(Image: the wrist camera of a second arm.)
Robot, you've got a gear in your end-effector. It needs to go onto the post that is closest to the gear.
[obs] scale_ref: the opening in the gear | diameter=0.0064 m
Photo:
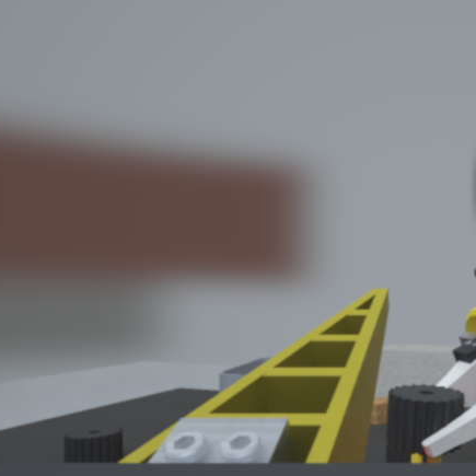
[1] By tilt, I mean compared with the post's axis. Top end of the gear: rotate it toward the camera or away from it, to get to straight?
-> Away
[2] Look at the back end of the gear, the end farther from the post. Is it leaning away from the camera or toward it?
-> Toward it
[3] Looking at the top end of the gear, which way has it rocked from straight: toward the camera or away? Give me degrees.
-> Toward the camera, 2°
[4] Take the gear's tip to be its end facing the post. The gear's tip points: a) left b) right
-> a
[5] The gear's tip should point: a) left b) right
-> b
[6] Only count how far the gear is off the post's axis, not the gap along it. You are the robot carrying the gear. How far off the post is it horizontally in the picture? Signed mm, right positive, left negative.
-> -4.4 mm
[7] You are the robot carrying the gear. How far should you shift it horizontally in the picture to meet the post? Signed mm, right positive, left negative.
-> +4.4 mm
